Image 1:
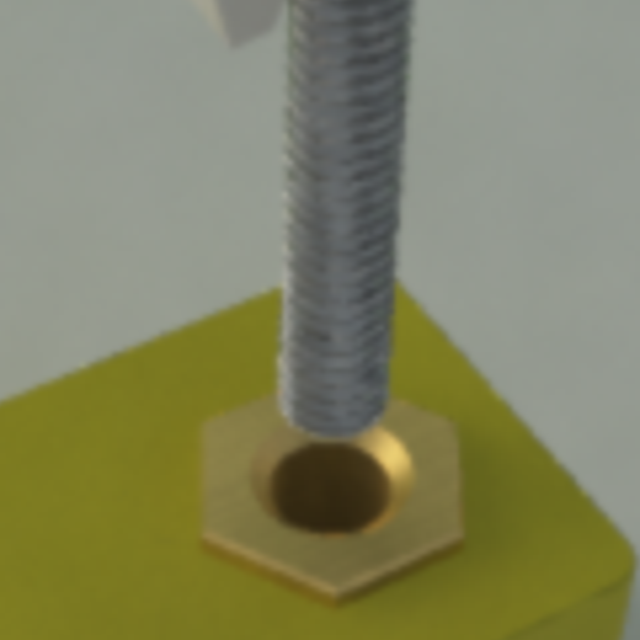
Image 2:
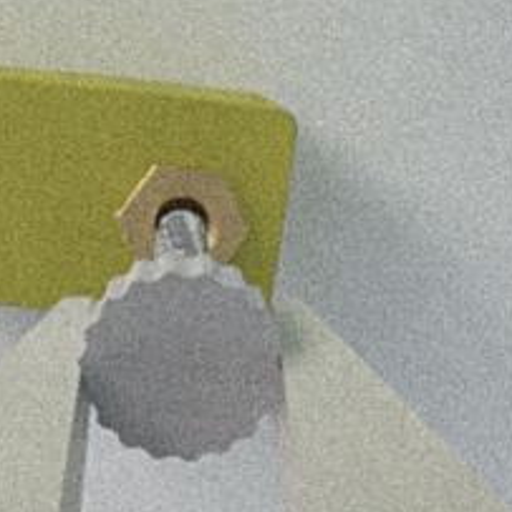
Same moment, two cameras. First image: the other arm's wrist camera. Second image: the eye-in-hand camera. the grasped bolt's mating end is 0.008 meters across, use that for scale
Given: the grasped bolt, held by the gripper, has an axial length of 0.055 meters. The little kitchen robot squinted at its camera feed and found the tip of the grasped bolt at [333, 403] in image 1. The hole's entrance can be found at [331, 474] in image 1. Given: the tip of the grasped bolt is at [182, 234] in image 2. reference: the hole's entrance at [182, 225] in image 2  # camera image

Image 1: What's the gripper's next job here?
It's lined up and straight, so guide it straight in.
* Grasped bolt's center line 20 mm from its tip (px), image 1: [342, 198]
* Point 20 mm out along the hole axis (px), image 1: [341, 281]
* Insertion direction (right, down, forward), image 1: [0.00, 0.70, 0.71]
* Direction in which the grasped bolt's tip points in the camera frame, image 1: [0.00, 0.70, 0.71]
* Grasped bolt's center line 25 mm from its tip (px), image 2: [181, 279]
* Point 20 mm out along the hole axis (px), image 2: [182, 256]
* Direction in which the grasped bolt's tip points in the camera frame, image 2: [0.00, -0.29, 0.96]
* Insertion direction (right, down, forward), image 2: [0.00, -0.29, 0.96]
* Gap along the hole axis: 7.6 mm
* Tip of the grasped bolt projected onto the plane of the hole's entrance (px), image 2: [182, 224]
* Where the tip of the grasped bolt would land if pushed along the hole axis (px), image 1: [329, 473]
